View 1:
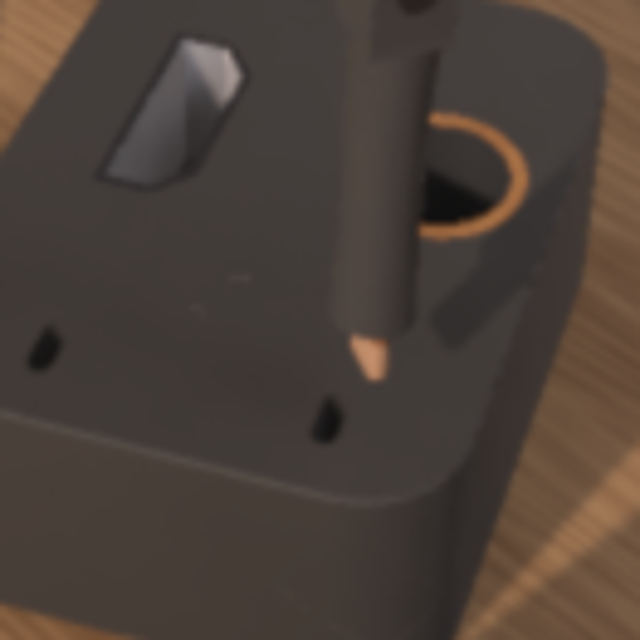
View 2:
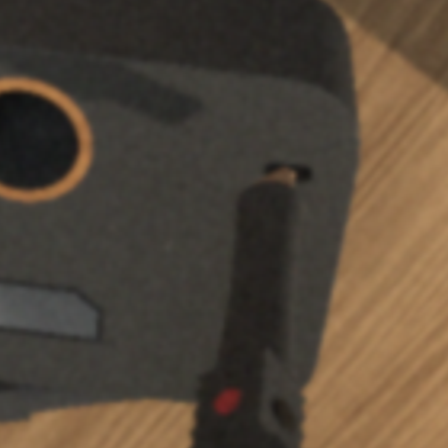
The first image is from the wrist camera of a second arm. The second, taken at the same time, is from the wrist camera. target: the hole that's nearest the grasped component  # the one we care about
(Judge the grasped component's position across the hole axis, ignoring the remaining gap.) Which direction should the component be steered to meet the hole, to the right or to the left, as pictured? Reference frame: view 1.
It should be steered to the left.
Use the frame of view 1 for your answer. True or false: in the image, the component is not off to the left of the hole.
True
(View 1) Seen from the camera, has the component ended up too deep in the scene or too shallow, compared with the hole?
Too deep
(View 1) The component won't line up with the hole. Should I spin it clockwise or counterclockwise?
Spin it 39° clockwise.
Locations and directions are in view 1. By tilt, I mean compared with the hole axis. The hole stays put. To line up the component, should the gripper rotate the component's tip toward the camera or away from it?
Rotate the tip 2° away from the camera.
